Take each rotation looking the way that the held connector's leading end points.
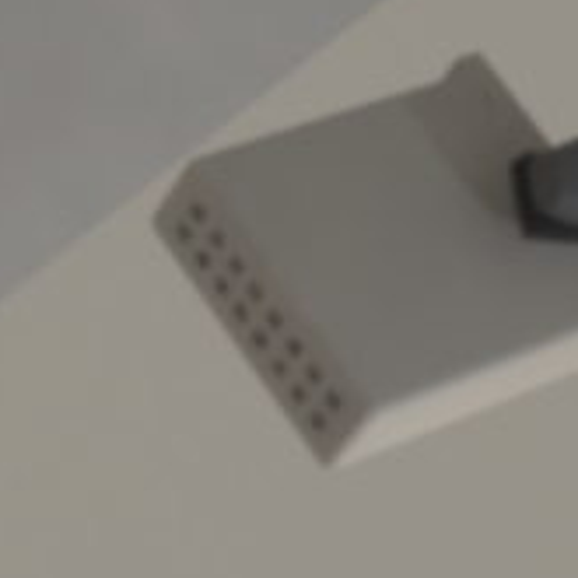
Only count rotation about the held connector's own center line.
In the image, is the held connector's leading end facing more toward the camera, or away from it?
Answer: Toward
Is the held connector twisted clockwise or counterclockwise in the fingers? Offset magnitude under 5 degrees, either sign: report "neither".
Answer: Clockwise
